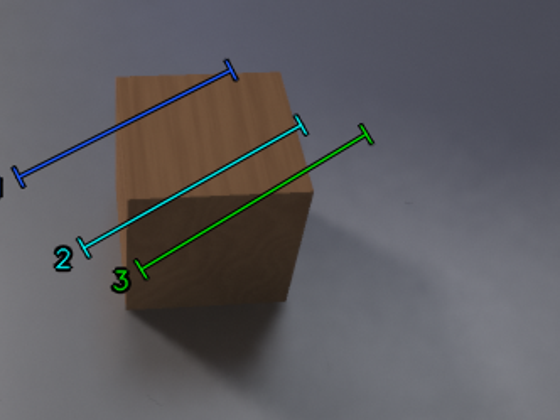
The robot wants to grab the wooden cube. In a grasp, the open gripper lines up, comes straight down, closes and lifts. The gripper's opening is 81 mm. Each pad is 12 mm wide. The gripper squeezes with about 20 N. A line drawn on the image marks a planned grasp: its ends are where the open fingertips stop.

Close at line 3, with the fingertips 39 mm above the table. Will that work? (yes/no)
no
